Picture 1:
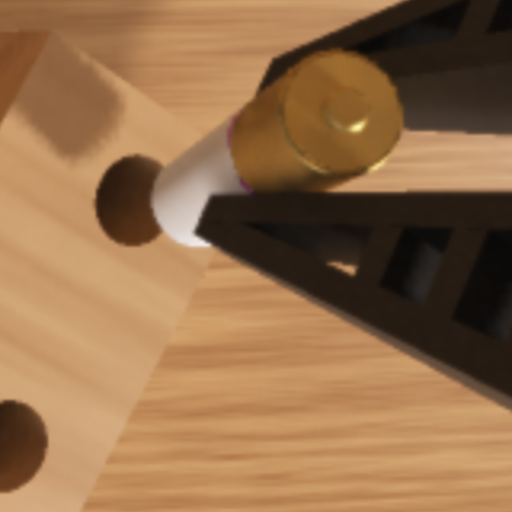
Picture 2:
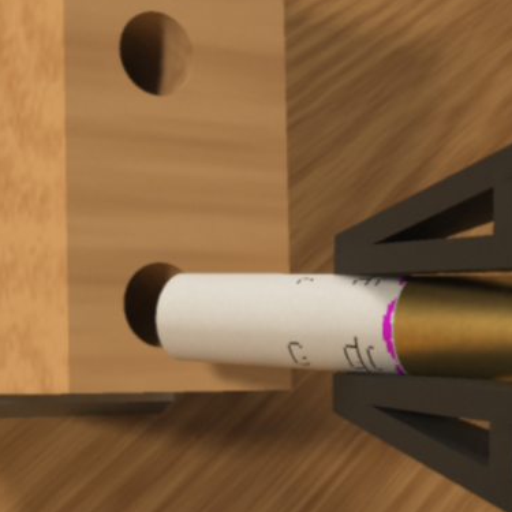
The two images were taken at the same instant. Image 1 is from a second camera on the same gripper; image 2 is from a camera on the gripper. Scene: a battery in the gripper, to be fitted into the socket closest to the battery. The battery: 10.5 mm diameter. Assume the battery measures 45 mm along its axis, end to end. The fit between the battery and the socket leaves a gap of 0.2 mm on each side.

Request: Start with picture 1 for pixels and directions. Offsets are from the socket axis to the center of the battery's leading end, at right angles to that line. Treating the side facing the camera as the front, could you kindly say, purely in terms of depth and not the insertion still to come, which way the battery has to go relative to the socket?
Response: Toward the front

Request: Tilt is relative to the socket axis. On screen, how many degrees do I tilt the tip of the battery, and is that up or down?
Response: 12°, up

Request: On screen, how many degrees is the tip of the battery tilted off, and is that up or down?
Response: 12°, down

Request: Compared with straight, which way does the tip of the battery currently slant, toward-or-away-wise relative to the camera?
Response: Away from the camera

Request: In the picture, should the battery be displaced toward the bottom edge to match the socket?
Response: Yes
